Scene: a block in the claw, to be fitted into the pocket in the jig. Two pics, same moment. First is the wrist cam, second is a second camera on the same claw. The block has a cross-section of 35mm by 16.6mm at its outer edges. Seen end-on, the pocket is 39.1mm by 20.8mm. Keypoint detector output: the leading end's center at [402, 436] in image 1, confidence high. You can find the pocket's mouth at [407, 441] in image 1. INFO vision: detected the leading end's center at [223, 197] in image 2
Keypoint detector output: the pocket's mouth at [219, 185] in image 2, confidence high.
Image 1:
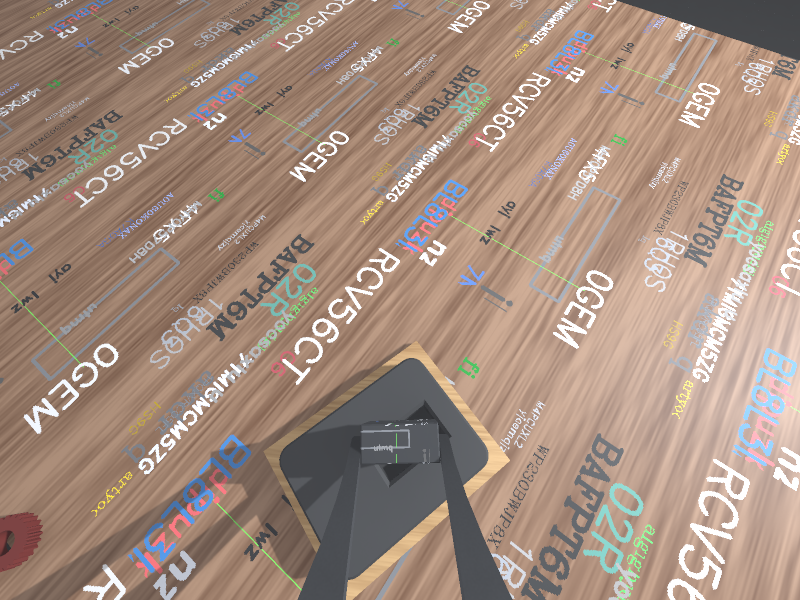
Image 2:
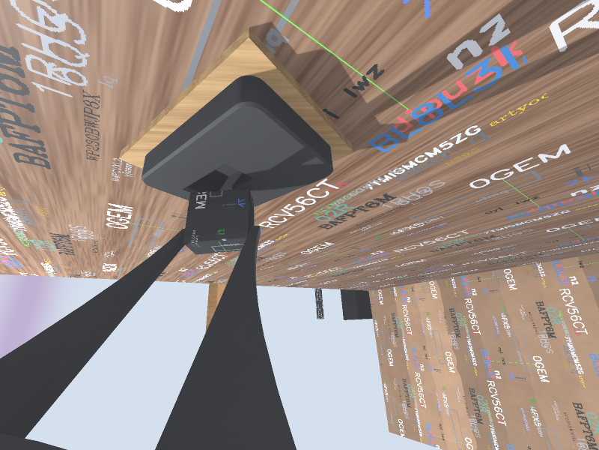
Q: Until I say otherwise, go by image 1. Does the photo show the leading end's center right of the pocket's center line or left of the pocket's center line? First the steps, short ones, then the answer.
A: Leading end at [402, 436], pocket at [407, 441]
Gap along the axis ≈ 7.6 mm
Pushed straight in, it lands at [403, 436]
Its miss has a component of 4.3 px left
Scale that way ≈ 1.81 px/mm
Offset = 4.3 / 1.81 = 2.4 mm
So: Left
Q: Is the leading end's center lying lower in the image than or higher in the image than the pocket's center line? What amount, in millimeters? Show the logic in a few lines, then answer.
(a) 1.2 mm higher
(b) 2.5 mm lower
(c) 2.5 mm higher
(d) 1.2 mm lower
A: Leading end at [402, 436], pocket at [407, 441]
Gap along the axis ≈ 7.6 mm
Pushed straight in, it lands at [403, 436]
Its miss has a component of 4.9 px up in the image
Scale that way ≈ 1.95 px/mm
Offset = 4.9 / 1.95 = 2.5 mm
So: c
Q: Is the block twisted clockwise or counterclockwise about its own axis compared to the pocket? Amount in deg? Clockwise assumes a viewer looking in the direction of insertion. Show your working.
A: Across its leading end, its midline runs from [371, 437] to [434, 435]
Matched to the pocket, that would run from [377, 456] to [428, 416]
So it's rolled about 35° clockwise
So: 35° clockwise
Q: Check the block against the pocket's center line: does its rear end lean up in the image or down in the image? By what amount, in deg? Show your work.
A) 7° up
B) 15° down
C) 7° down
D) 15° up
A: Leading end at [402, 436]
30 mm back along its center line: [399, 442]
If it were straight, that would be at [401, 434]
The difference has a component of 8.3 px down in the image
At about 2.39 px/mm, that's 8.3 / 2.39 = 3.5 mm
Its rear end leans asin(3.5 / 30) = 7° that way, so its leading end points up in the image
So: C
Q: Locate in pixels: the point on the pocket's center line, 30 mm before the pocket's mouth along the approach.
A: [407, 440]
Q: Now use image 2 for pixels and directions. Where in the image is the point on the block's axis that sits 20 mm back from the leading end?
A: [221, 226]
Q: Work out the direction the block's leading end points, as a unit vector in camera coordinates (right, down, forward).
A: [-0.08, -0.88, 0.46]
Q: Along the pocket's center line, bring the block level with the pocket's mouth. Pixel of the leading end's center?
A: [224, 187]
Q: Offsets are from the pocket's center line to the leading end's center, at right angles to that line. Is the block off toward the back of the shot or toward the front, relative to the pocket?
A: Toward the back
